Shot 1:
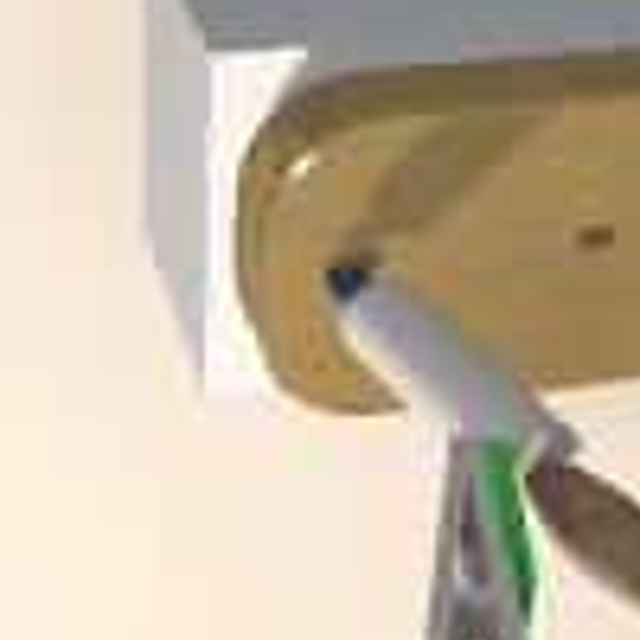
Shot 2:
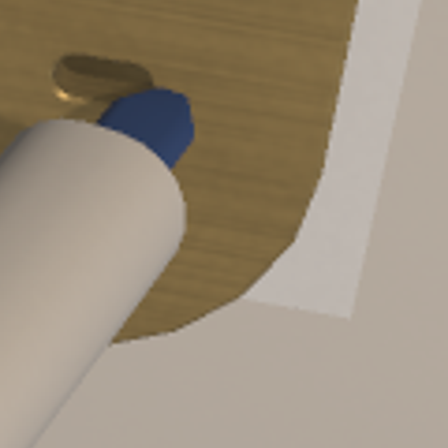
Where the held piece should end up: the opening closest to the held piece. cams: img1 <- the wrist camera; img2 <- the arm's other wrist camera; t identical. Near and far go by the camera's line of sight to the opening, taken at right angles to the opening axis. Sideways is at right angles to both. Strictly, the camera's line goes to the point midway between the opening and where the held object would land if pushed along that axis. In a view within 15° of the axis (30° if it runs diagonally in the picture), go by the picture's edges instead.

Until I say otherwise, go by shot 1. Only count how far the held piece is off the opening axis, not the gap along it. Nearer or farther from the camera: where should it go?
farther

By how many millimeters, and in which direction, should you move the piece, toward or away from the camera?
1.6 mm away from the camera

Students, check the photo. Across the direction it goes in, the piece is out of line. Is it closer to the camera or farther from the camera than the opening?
Closer

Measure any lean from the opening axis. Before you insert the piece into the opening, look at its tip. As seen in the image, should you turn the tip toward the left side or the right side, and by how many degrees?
The right side, 12 degrees

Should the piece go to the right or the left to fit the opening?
It should go to the right.

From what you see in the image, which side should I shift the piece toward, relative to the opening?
The right

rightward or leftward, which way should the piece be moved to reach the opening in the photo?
rightward

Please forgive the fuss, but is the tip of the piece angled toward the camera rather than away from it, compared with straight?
Yes

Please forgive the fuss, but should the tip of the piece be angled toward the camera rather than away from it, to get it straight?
No

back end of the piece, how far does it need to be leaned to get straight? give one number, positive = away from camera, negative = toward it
-6°
